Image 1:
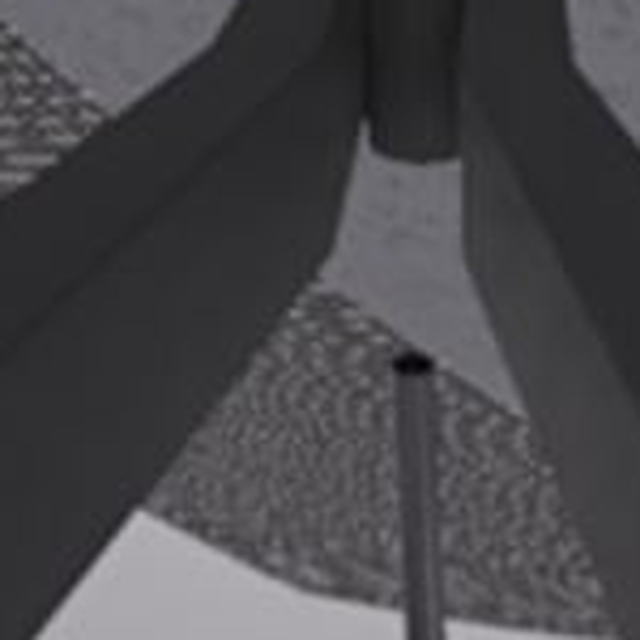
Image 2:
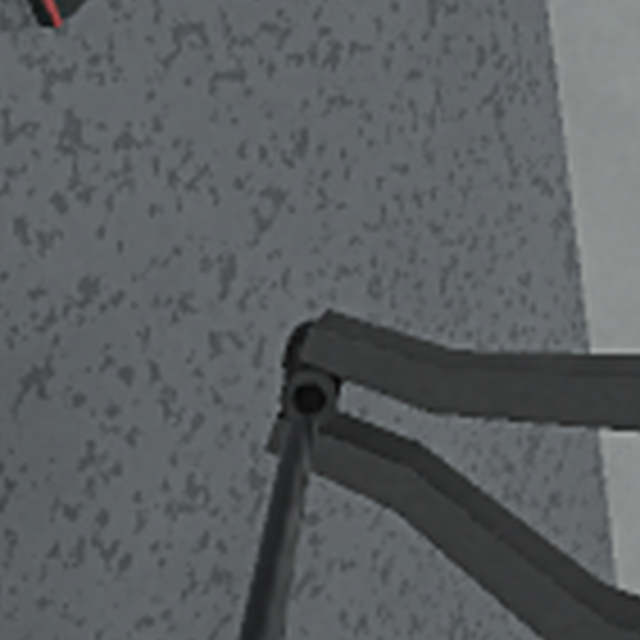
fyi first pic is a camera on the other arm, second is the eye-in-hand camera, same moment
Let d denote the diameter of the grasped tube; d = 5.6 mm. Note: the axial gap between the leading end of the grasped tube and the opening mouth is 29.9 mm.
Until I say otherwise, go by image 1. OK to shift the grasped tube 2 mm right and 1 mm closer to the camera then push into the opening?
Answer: Yes. It's already straight, so go ahead.
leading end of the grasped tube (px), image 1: x=412, y=364
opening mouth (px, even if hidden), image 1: x=422, y=140
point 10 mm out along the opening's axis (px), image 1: x=423, y=221
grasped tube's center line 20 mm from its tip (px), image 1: x=417, y=494
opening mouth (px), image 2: x=309, y=399
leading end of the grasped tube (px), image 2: x=301, y=429
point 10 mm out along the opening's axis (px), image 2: x=306, y=412
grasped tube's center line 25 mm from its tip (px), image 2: x=293, y=469
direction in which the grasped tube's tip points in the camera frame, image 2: [-0.04, -0.21, 0.98]
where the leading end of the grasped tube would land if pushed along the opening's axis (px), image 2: x=309, y=390
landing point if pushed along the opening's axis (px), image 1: x=405, y=137
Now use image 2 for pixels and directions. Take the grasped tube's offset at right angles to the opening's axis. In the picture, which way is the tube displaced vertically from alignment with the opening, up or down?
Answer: Up
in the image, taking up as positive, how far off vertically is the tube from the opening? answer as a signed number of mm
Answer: +2 mm
